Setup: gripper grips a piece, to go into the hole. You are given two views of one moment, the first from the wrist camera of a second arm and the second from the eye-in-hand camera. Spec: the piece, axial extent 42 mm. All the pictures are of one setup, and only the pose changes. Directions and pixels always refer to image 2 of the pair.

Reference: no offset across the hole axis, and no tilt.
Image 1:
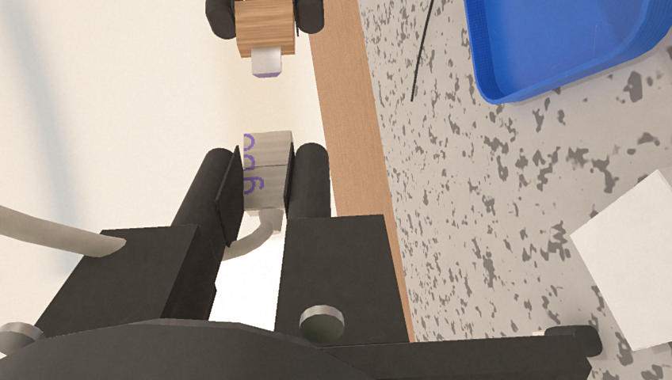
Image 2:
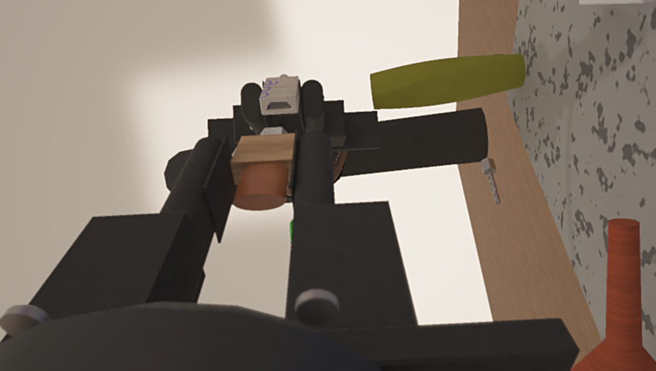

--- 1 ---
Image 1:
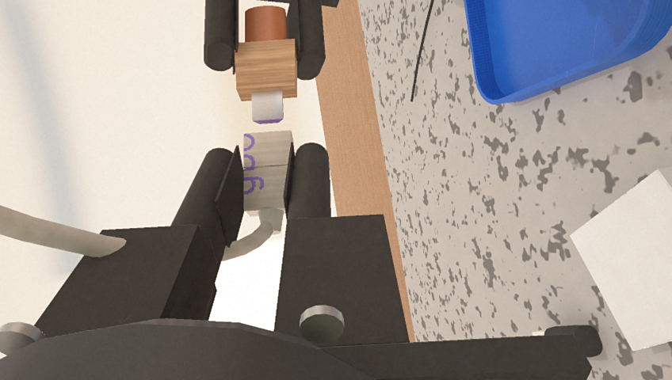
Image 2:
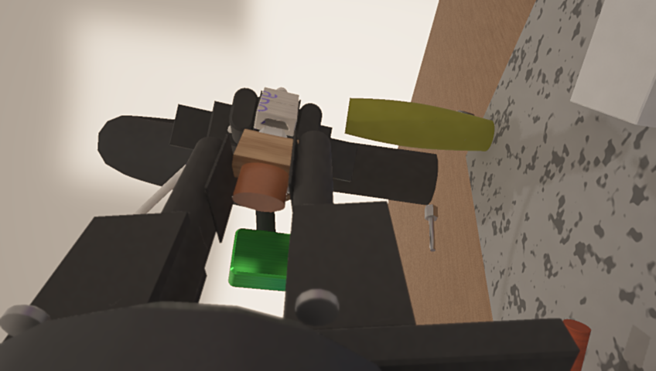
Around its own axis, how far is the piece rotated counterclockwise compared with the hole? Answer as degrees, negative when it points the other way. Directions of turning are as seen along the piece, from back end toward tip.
0
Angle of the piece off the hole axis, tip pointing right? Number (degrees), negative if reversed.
0
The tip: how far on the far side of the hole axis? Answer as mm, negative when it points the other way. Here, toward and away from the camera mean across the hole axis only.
0.2
